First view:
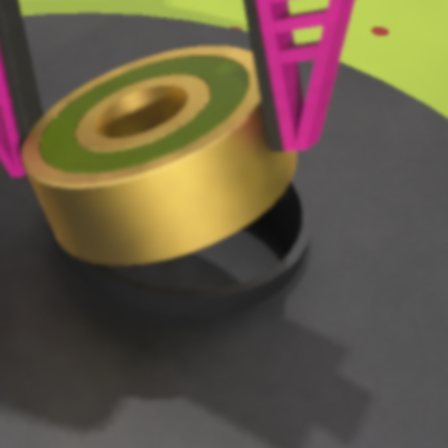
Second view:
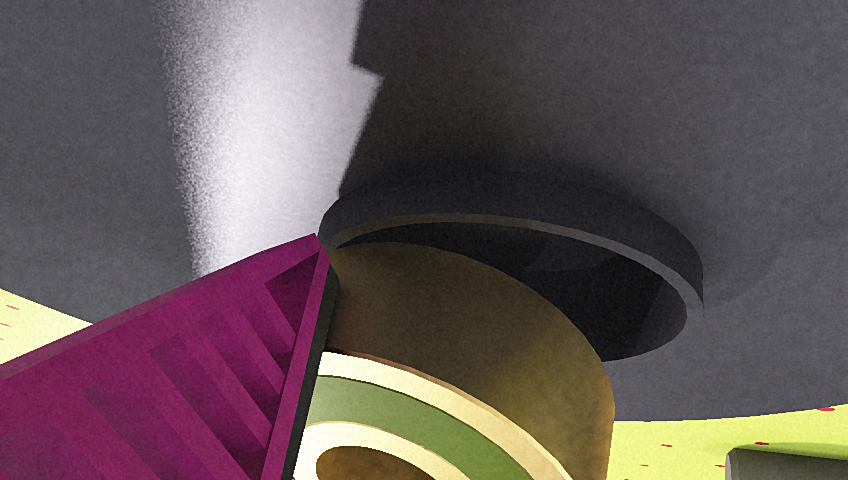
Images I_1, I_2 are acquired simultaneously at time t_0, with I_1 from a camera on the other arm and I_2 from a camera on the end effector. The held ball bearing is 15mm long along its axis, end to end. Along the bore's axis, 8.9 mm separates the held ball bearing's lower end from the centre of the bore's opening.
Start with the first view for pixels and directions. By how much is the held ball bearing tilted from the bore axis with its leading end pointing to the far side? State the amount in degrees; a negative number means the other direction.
-9
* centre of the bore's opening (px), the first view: (179, 201)
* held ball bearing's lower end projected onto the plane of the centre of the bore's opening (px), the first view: (165, 226)
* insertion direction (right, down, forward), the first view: [0.05, 0.74, 0.67]
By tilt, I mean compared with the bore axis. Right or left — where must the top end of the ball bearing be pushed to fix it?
It must be pushed to the right.
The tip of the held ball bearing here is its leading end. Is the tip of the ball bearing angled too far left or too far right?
Too far right
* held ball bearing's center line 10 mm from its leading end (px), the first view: (150, 136)
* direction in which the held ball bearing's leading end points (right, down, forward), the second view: [0.33, -0.59, 0.74]
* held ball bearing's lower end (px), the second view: (433, 382)
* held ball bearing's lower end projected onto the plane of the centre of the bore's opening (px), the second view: (445, 311)
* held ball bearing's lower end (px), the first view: (170, 187)
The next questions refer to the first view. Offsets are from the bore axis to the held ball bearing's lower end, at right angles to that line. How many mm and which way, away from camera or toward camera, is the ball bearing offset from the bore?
6.6 mm toward the camera.
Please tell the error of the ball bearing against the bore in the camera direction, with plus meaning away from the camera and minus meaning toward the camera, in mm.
-6.6 mm
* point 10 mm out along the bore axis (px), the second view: (485, 394)
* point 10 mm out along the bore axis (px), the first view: (185, 157)
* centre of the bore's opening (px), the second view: (496, 309)
